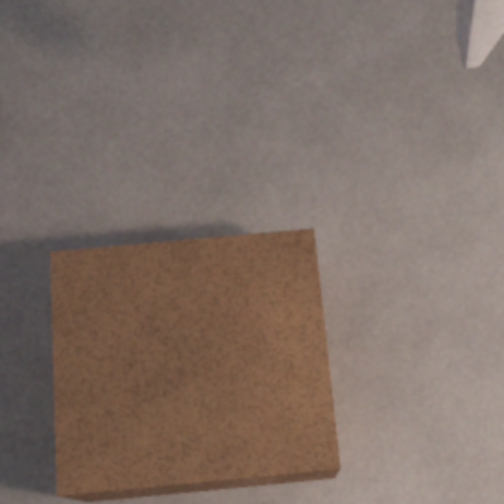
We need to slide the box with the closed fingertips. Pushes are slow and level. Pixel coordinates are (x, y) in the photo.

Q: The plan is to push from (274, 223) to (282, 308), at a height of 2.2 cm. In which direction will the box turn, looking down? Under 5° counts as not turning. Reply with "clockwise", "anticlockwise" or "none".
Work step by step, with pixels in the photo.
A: In the photo, it goes mostly down.
The center of mass is at (197, 369).
The push's line passes right of the center of mass.
Pushing down, right of the center of mass, turns it clockwise.
Answer: clockwise
